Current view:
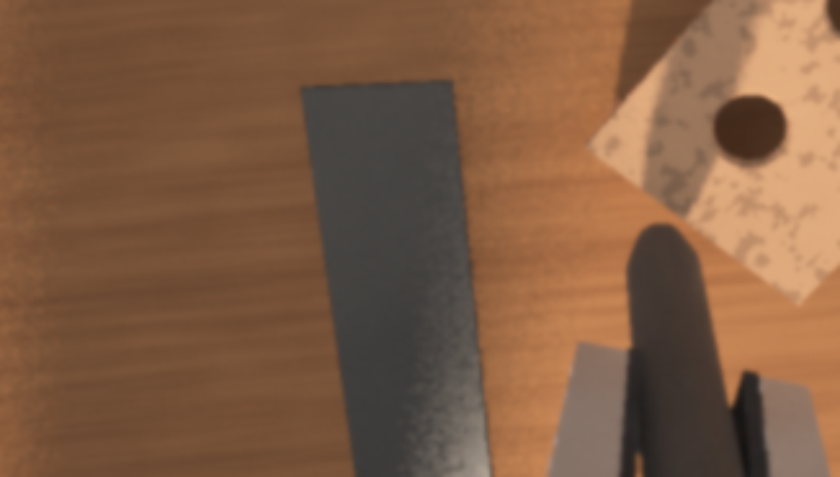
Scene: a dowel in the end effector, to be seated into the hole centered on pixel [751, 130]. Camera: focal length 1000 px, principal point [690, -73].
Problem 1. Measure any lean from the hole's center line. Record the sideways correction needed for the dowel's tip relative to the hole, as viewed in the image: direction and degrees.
Right, 4°
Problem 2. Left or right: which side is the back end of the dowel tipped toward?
Right
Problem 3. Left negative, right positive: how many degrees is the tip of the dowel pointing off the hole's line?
-4°
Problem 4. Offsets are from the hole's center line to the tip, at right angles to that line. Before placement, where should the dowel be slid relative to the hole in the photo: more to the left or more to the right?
It should be slid more to the right.
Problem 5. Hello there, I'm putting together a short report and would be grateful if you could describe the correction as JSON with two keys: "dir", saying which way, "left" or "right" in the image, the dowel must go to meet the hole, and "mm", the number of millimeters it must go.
{"dir": "right", "mm": 17.6}
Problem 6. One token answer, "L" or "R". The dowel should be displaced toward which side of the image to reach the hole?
R
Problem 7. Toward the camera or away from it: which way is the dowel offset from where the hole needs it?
Away
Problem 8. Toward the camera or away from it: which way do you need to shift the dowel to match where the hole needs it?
Toward
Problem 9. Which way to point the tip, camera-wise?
Away from the camera.
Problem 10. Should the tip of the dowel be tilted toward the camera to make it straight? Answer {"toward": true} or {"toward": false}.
{"toward": false}
